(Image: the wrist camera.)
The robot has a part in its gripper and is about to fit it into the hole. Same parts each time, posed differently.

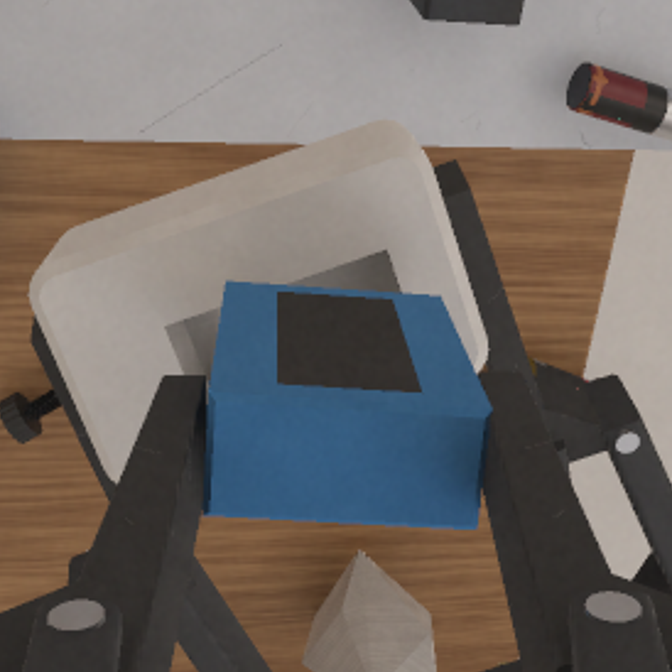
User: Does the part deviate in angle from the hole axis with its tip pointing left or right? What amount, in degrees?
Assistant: 0.0°
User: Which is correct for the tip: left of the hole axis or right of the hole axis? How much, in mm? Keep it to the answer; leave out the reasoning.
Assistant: 5 mm right
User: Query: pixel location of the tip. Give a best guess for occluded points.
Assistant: x=329, y=335
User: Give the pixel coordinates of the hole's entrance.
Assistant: x=296, y=345
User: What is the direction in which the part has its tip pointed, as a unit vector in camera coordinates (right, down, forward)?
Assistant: [-0.06, -0.33, 0.94]

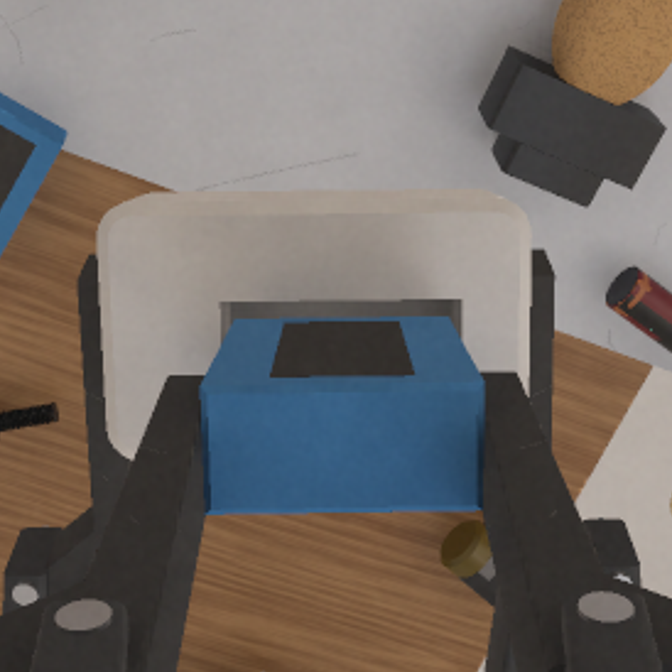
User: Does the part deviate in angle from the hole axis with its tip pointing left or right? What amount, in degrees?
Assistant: 0.0°
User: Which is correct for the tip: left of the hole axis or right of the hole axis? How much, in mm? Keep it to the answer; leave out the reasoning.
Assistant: 0 mm
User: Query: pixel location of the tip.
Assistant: x=342, y=366
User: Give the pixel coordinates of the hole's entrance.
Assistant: x=342, y=364
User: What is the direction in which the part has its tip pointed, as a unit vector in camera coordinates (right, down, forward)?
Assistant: [-0.02, -0.21, 0.98]

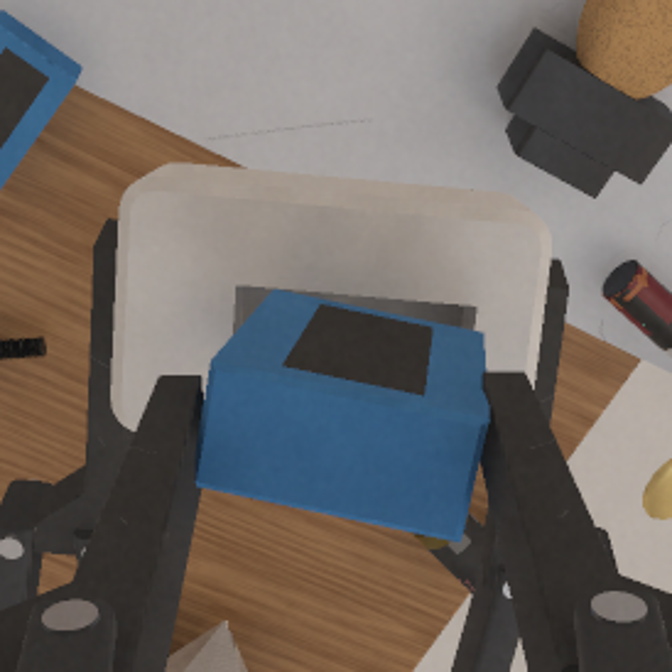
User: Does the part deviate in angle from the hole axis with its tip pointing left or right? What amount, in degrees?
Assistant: 5.2° right
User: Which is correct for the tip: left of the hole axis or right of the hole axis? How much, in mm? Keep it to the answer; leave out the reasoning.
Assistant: 3 mm right
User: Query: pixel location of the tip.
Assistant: x=369, y=357
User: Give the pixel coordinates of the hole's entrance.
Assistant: x=351, y=359
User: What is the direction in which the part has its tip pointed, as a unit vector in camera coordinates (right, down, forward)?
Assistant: [0.08, -0.25, 0.97]

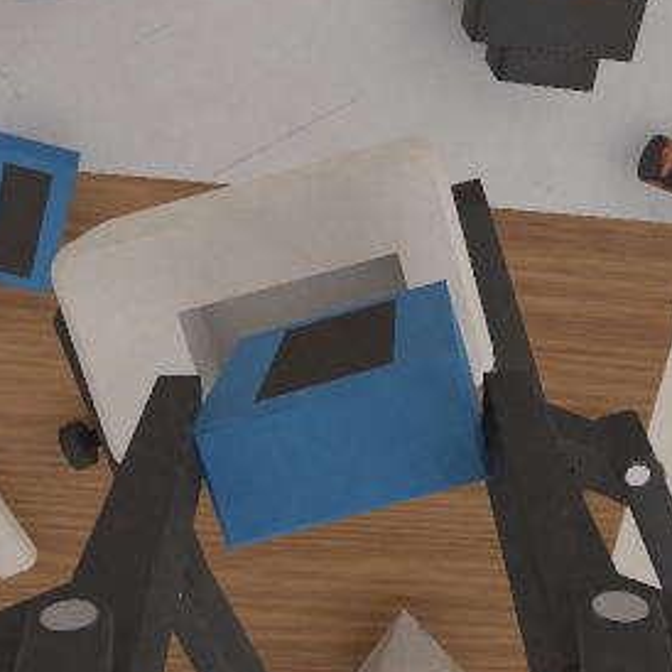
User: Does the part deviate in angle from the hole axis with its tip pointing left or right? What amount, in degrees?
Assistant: 0.3° right
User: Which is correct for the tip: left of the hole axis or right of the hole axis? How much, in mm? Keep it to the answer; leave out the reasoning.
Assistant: 9 mm right
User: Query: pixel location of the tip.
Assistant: x=357, y=355
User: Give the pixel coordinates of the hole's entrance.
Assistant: x=303, y=341
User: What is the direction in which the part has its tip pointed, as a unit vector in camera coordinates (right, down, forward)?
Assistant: [0.03, -0.26, 0.97]

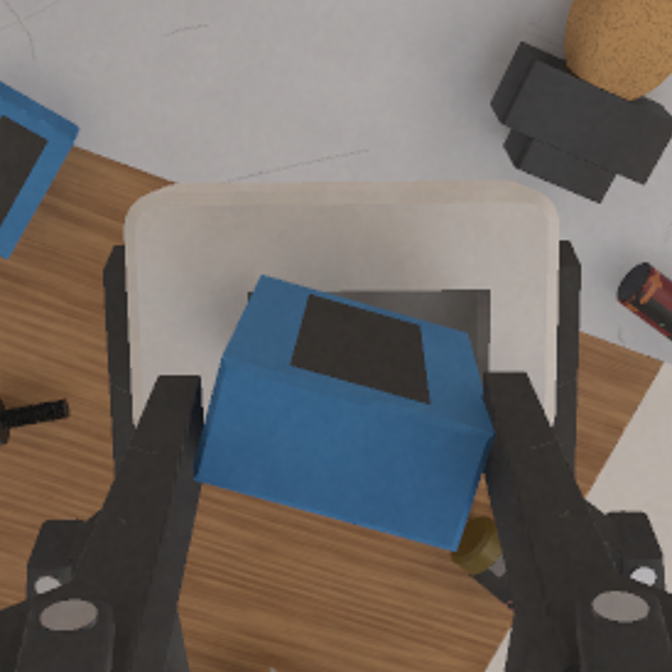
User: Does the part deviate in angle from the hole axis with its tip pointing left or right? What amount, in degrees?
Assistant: 1.8° right
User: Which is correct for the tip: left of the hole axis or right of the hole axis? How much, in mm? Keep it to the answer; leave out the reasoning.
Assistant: 3 mm left
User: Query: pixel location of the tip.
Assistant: x=351, y=349
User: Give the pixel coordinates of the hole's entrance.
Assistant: x=369, y=355
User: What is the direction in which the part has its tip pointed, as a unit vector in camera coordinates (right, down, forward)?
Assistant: [0.01, -0.28, 0.96]
